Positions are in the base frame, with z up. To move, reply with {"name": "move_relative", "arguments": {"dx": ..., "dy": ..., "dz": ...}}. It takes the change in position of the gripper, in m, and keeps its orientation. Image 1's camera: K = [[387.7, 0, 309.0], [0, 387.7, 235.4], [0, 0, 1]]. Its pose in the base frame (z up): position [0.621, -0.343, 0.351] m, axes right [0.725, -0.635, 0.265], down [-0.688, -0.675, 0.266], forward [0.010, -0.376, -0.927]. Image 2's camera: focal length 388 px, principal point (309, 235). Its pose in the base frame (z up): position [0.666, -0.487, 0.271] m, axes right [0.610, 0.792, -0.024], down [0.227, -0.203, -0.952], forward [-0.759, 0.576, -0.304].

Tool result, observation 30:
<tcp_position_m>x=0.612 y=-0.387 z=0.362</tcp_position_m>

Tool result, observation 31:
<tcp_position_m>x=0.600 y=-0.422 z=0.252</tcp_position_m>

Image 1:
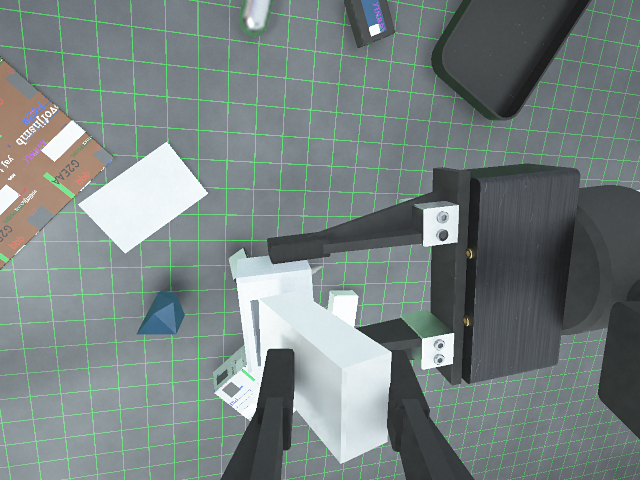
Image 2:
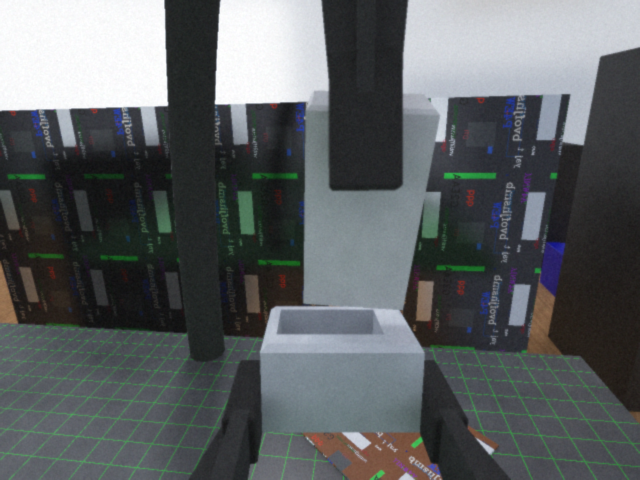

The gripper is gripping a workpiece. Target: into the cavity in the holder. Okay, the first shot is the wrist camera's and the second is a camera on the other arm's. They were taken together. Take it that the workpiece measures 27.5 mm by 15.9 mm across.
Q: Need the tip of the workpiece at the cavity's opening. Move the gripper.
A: {"name": "move_relative", "arguments": {"dx": -0.004, "dy": -0.006, "dz": -0.010}}
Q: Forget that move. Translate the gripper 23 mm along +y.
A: {"name": "move_relative", "arguments": {"dx": 0.000, "dy": 0.023, "dz": 0.000}}
